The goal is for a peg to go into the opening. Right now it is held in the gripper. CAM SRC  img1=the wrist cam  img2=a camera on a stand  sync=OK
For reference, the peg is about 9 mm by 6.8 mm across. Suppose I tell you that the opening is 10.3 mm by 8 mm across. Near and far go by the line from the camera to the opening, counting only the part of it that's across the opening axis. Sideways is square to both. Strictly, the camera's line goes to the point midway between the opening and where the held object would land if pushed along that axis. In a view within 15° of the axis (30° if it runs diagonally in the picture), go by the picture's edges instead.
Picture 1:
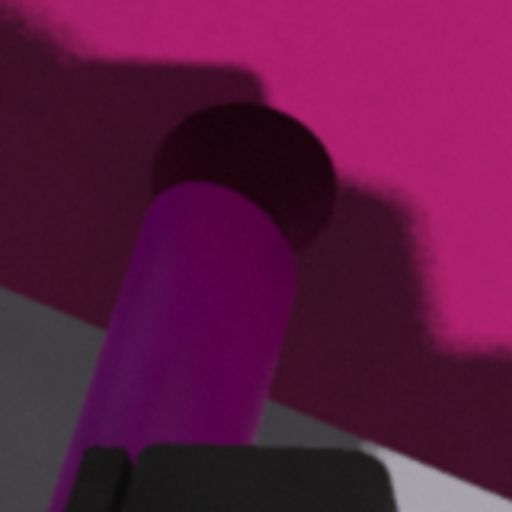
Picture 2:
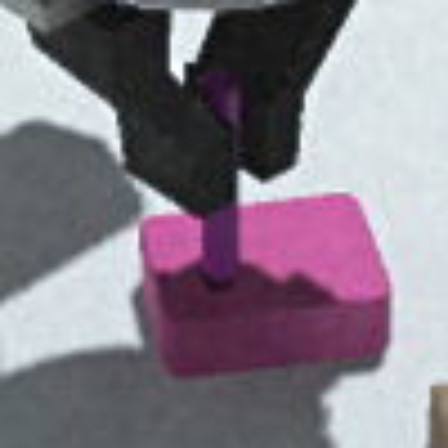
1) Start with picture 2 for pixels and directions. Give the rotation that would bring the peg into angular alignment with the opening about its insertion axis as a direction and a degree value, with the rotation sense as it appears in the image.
clockwise 32 deg

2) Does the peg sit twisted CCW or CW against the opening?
It sits twisted 32° CCW.

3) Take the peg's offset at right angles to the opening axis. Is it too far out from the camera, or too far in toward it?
Too far in toward the camera, 1.6 mm.

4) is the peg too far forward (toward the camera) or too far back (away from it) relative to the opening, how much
too far forward, 1.6 mm

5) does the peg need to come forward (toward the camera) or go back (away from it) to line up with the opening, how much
back, 1.6 mm
